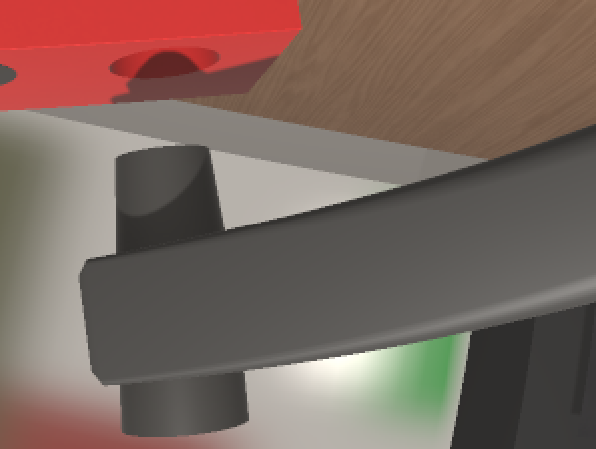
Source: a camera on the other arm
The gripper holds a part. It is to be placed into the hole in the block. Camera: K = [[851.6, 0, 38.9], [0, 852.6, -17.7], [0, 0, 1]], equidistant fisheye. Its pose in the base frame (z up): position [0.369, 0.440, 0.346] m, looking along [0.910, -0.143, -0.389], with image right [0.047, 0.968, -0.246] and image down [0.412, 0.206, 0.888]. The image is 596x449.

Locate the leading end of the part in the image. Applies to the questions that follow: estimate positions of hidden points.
(162, 154)
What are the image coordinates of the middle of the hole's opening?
(164, 63)
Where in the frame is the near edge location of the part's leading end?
(161, 146)
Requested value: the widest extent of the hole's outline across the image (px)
112 px
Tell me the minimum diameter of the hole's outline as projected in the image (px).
29 px
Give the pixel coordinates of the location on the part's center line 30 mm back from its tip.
(180, 363)
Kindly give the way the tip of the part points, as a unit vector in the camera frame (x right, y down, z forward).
[-0.06, -0.93, 0.36]
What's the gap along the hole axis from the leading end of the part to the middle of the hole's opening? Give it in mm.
14.6 mm
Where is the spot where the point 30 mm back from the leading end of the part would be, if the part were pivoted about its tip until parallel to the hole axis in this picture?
(179, 363)
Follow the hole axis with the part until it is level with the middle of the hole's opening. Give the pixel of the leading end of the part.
(153, 56)
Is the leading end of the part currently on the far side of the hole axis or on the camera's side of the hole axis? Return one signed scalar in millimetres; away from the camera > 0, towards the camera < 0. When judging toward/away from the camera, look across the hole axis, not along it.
-4.4
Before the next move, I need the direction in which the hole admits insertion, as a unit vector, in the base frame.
[-0.06, -0.30, -0.95]
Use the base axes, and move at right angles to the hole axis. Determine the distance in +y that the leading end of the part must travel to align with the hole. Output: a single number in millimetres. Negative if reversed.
2.0
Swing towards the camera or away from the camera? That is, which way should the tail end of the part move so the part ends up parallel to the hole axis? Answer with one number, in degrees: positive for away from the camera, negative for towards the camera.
0.1
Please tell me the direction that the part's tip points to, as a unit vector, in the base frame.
[-0.05, -0.30, -0.95]
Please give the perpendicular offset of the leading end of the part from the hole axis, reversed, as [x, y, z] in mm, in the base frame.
[4.2, 2.0, -0.9]
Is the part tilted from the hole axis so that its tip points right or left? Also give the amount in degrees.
left, 0.3°
